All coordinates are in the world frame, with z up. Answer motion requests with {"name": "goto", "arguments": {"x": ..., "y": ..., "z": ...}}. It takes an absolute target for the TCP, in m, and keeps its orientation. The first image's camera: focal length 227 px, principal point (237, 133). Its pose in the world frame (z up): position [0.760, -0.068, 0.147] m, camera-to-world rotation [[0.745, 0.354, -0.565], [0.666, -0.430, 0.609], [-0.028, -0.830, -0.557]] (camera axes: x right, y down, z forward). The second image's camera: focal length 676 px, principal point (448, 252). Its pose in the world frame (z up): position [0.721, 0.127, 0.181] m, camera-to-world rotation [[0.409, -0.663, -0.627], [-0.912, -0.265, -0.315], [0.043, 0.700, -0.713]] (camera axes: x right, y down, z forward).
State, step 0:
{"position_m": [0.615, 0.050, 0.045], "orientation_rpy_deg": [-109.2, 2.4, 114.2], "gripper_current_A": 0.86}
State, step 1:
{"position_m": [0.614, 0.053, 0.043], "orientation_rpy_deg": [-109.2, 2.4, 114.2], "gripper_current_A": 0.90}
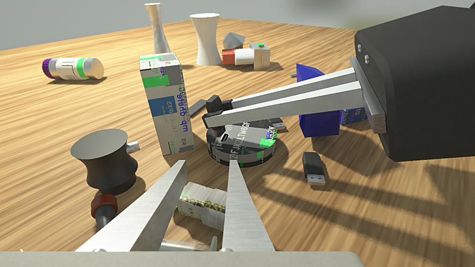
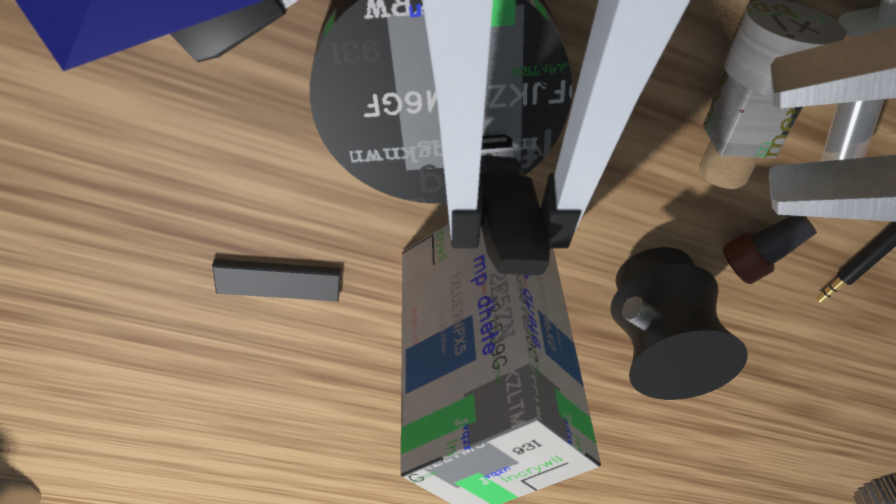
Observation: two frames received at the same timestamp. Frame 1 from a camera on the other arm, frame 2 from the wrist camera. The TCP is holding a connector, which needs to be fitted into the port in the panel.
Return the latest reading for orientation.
[-109.2, 2.4, 114.2]
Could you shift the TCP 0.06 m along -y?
{"name": "goto", "arguments": {"x": 0.614, "y": -0.007, "z": 0.043}}
